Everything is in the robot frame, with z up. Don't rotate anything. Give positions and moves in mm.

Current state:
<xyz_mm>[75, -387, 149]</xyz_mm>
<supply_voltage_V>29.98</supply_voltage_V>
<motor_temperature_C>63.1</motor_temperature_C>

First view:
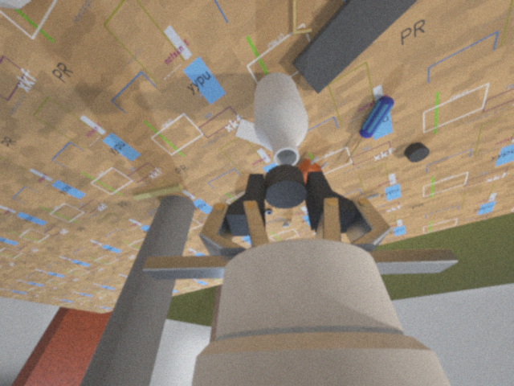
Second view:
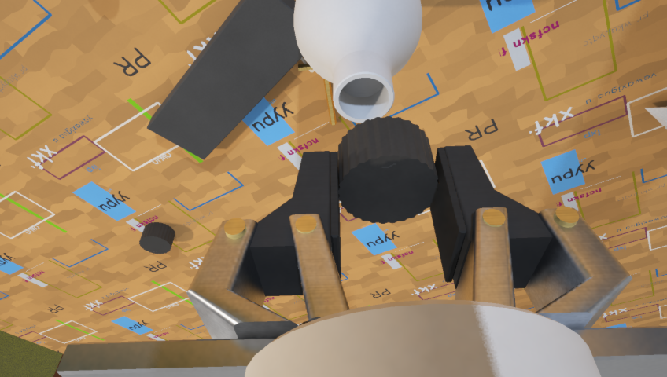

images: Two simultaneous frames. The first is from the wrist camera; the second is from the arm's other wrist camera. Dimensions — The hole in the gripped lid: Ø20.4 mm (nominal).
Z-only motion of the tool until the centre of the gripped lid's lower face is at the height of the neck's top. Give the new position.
[75, -387, 125]
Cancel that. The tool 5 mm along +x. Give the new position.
[80, -387, 149]
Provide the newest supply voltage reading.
29.98 V
